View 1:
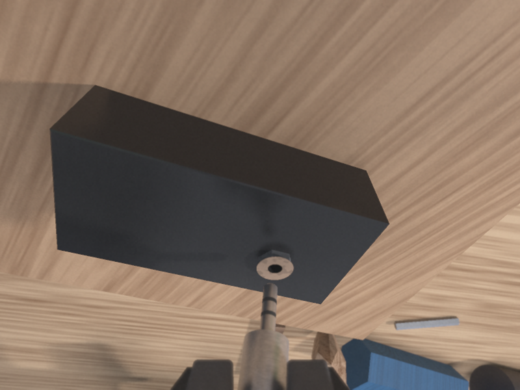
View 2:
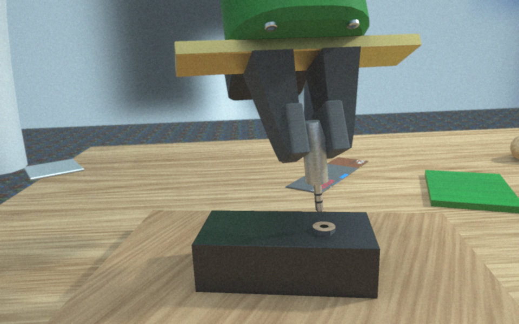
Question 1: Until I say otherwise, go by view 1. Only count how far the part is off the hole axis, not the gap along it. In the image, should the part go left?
No
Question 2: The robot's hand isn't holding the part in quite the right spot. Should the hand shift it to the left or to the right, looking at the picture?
It should shift it to the right.
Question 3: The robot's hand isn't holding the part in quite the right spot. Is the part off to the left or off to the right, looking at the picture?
It's off to the left.
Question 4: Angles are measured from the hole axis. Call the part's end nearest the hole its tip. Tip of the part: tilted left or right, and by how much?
Right by 5°
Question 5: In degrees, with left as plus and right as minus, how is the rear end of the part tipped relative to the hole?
+5°
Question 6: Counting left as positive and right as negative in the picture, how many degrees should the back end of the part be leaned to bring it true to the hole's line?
-5°
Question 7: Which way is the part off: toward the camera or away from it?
Toward the camera, 2.1 mm.
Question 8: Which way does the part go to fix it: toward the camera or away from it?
Away from the camera, 2.1 mm.
